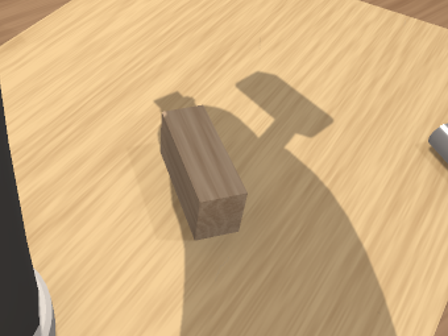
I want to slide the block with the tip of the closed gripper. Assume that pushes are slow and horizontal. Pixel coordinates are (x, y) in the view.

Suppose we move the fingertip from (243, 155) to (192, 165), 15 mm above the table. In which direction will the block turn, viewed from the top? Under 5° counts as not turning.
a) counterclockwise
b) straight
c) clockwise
a
